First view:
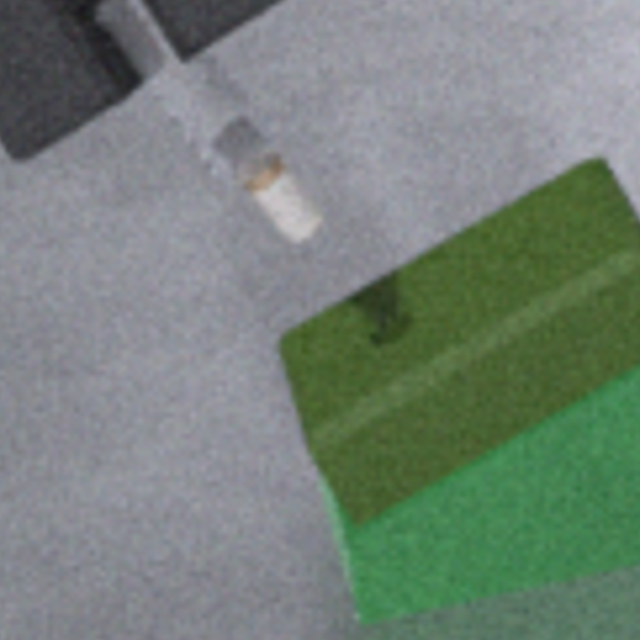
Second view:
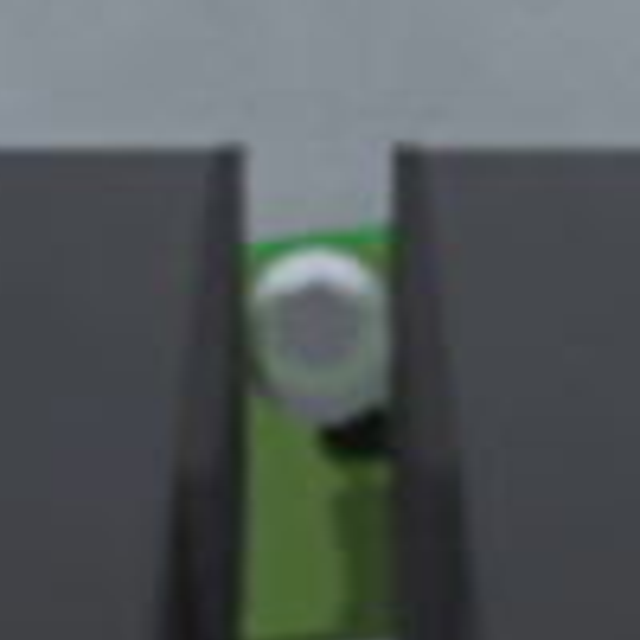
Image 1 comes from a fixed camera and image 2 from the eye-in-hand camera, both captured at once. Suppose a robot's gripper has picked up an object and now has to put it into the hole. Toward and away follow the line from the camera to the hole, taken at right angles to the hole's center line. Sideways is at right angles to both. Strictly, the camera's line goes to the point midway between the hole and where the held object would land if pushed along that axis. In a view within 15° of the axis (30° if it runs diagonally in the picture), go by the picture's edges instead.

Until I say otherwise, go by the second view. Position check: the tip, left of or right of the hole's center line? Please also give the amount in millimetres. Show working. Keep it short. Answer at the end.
Tip at (317, 311), hole at (356, 436)
Gap along the axis ≈ 22.7 mm
Pushed straight in, it lands at (349, 297)
Its miss has a component of 6.6 px left
Scale that way ≈ 13.36 px/mm
Offset = 6.6 / 13.36 = 0.5 mm
Final answer: left, 0.5 mm
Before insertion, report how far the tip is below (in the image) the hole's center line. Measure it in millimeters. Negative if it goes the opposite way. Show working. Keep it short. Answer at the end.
Tip at (317, 311), hole at (356, 436)
Gap along the axis ≈ 22.7 mm
Pushed straight in, it lands at (349, 297)
Its miss has a component of 138.3 px up in the image
Scale that way ≈ 13.45 px/mm
Offset = 138.3 / 13.45 = 10.3 mm
Final answer: -10.3
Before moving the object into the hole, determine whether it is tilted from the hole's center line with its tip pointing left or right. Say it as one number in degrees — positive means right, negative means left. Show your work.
Tip at (317, 311)
30 mm back along its center line: (317, 341)
If it were straight, that would be at (259, 337)
The difference has a component of 58.2 px right
At about 18.44 px/mm, that's 58.2 / 18.44 = 3.2 mm
Its tail end leans asin(3.2 / 30) = 6° that way, so its tip points left
Final answer: -6
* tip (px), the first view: (306, 227)
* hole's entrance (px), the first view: (392, 330)
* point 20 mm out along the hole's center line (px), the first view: (312, 204)
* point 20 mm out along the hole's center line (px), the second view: (329, 464)
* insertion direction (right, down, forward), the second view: [0.11, 0.02, 0.99]
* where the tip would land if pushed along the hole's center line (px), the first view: (398, 372)
